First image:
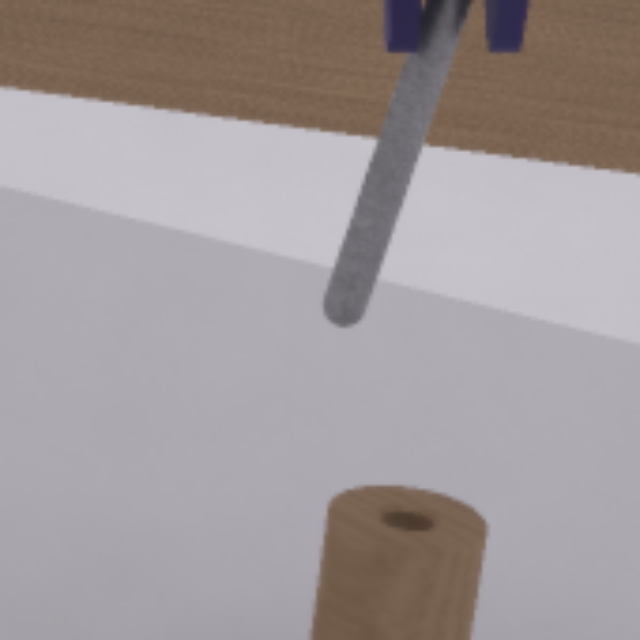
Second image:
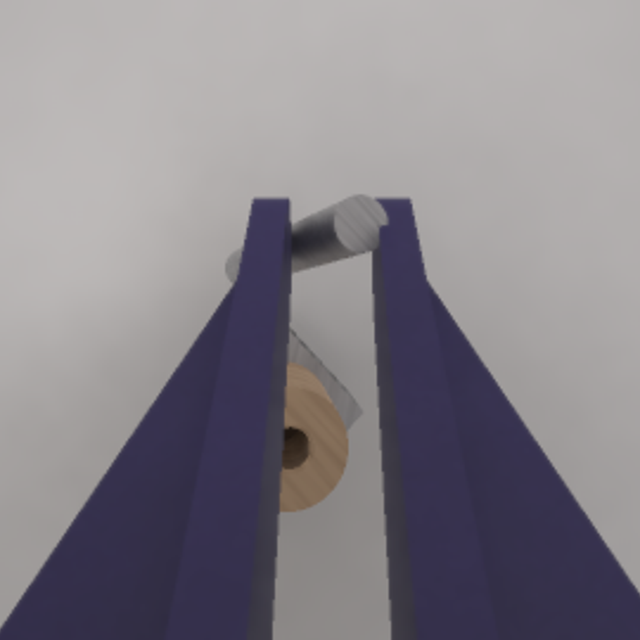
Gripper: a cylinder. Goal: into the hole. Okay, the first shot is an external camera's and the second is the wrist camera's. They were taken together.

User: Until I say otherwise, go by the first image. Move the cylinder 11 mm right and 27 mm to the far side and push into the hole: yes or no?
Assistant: No. That move goes the wrong way. Tilt the cylinder's tail end 11° left and 9° to the near side, pivoting on its tip. Move the cylinder 11 mm right and 27 mm to the near side. Then slide it straight in.
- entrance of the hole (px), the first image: (408,517)
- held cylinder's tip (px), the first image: (337,325)
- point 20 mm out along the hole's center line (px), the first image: (432,350)
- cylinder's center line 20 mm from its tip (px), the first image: (391,167)
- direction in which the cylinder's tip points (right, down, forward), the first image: [-0.32, 0.93, 0.16]
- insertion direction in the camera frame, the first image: [-0.13, 0.94, 0.32]
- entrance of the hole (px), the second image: (290,449)
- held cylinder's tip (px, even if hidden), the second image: (239,269)
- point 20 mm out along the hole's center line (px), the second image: (301,489)
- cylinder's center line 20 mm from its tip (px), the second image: (275,255)
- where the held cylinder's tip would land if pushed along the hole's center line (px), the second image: (238,264)
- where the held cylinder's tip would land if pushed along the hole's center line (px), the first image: (325,419)
